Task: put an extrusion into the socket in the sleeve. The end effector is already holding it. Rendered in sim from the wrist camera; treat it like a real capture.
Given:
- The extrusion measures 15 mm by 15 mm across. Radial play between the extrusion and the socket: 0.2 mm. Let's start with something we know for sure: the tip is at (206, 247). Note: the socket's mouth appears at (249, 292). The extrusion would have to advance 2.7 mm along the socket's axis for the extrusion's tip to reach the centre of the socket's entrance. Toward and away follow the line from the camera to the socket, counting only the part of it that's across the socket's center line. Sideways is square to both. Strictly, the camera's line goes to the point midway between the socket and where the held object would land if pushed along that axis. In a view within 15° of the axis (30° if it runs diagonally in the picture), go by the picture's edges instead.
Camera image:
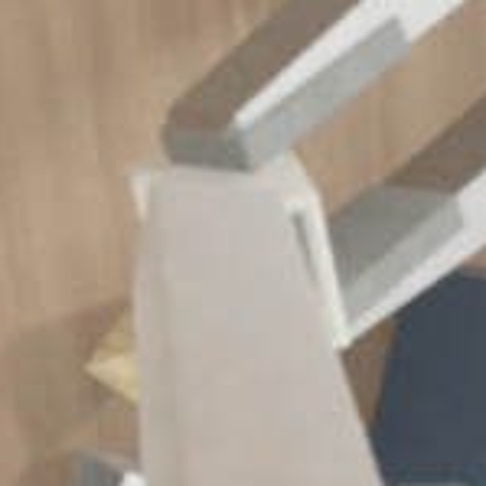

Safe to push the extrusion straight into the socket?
No. Swing the extrusion's rear end 3° right, pivoting on its tip. Turn it 21° counterclockwise, as seen from its rear end. Move the extrusion 2.6 mm right and 8.1 mm away from the camera. Then guide it straight in.
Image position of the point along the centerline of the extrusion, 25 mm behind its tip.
(222, 333)
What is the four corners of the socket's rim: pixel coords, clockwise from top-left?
(168, 248), (302, 214), (328, 334), (198, 366)
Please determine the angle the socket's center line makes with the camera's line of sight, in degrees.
24°
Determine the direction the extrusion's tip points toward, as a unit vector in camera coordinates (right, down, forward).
[0.12, -0.37, 0.92]
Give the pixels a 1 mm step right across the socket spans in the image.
8.8
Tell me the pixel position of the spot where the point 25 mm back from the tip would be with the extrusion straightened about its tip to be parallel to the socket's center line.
(239, 335)
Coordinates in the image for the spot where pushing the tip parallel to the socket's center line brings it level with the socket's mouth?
(203, 239)
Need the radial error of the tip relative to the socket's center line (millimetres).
8.6 mm
